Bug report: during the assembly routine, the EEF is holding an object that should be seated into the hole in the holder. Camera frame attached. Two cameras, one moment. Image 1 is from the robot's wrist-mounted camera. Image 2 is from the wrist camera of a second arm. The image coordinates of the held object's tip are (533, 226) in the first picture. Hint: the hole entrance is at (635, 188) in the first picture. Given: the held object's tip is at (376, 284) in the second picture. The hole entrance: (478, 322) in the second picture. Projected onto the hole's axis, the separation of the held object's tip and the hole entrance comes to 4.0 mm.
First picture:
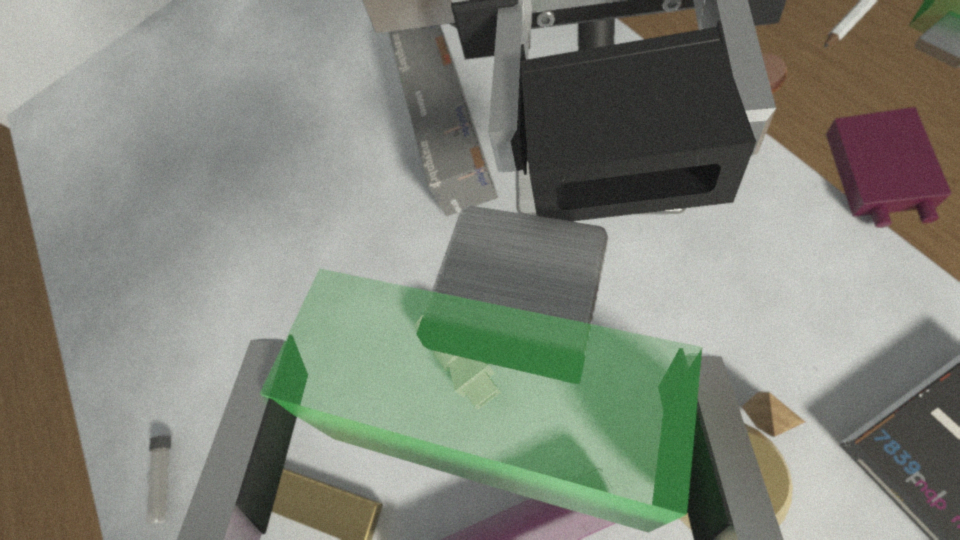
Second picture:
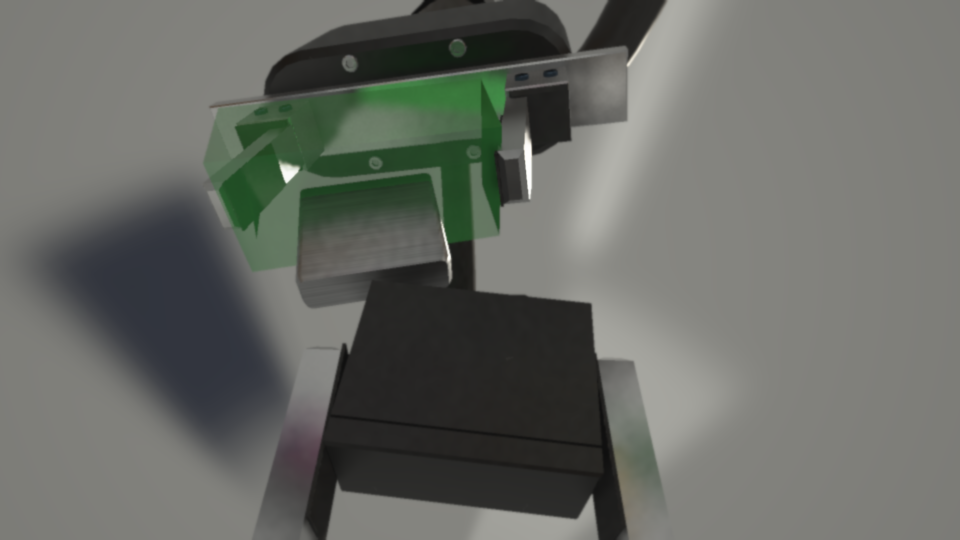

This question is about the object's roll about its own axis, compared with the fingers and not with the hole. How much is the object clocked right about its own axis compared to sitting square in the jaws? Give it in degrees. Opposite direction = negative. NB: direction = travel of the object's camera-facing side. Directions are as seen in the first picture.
-8.8
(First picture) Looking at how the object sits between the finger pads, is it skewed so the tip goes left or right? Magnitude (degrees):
Right, 14.4 degrees
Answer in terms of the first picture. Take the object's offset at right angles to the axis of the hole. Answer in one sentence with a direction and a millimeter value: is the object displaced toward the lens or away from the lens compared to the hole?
It is displaced 1.6 mm away from the lens.
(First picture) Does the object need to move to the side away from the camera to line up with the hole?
No
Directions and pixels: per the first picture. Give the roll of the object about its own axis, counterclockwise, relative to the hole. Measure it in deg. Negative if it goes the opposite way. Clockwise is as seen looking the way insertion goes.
-3.6
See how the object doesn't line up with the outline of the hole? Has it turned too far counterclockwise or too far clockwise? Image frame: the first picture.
clockwise
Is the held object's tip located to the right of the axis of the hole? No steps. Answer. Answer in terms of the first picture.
No
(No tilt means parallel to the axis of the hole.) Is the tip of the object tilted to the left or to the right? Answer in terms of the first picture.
The tip is tilted to the right.
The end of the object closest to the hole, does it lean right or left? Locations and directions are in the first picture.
It leans right.
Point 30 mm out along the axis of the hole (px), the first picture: (665, 341)
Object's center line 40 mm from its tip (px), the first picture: (475, 434)
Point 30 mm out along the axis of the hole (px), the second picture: (490, 213)
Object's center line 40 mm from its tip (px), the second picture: (365, 162)
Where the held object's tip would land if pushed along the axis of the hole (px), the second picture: (371, 301)
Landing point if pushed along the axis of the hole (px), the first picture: (532, 209)
